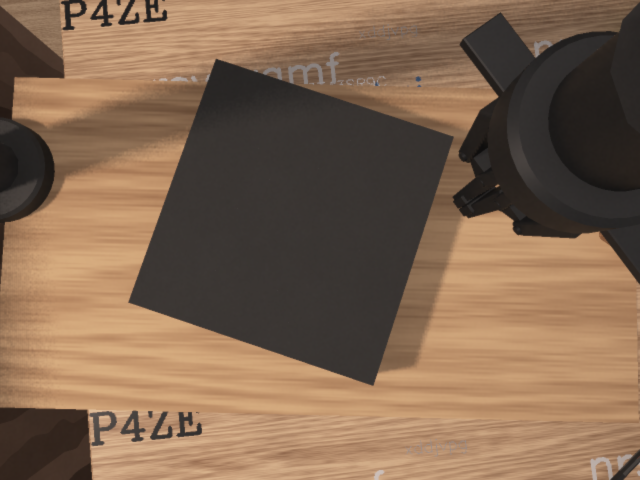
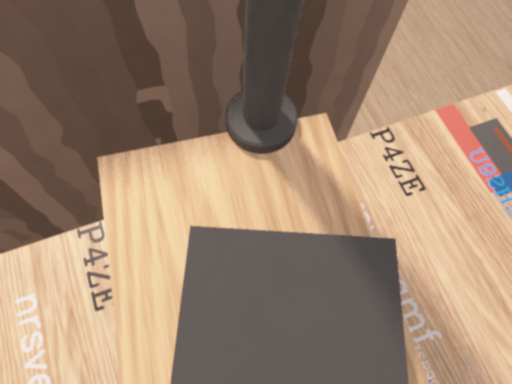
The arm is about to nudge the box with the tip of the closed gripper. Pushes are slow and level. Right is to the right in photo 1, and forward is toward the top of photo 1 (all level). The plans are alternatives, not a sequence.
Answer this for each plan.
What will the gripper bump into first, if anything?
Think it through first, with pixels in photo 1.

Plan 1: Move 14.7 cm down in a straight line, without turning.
Path of the gripper's tip: [471, 199] to [423, 225]
Height above the table: 16.0 cm to 1.4 cm
After 11.1 cm, a finger hits the box at [419, 222].
Answer: The box

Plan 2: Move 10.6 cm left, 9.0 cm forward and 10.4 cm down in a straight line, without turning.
Path of the gripper's tip: [471, 199] to [297, 106]
Height above the table: 16.0 cm to 5.6 cm
Nothing is in the way.
Answer: Nothing
